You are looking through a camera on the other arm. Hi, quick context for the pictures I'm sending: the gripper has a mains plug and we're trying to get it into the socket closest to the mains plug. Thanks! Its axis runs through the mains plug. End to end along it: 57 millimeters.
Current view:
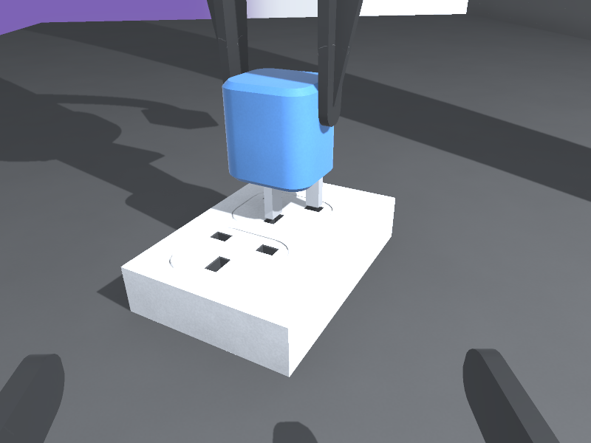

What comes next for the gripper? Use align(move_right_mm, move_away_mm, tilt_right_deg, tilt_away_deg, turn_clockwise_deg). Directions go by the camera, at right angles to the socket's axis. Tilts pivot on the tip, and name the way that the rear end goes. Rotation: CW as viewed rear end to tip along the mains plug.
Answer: align(0.0, 0.0, 0, 0, 0)
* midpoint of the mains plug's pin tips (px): (282, 208)
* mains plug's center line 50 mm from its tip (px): (279, 96)
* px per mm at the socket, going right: 2.2
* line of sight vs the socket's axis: 62.6°
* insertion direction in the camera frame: [0.01, 0.88, 0.48]
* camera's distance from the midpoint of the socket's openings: 21.2 cm
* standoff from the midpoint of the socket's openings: 1.3 mm
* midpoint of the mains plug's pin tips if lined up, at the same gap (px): (282, 208)
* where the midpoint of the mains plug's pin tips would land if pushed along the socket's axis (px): (282, 211)
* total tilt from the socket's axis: 0.0°
